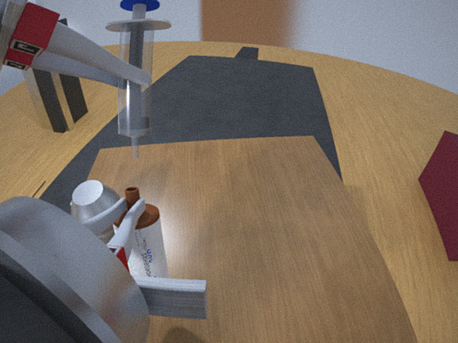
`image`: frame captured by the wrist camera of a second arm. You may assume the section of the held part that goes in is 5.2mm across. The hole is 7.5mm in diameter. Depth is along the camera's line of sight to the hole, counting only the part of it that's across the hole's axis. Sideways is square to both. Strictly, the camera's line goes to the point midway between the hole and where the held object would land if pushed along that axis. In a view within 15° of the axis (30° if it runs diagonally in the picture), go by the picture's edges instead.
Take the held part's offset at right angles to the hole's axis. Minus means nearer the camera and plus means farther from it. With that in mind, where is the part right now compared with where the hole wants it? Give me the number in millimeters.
+3.4 mm
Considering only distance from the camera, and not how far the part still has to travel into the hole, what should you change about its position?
Move it closer to the camera
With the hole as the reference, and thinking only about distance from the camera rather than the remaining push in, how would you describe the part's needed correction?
Closer to the camera
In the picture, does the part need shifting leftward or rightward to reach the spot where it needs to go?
It needs shifting leftward.
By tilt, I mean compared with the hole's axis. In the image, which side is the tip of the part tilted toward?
Left
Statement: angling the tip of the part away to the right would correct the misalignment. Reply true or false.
true
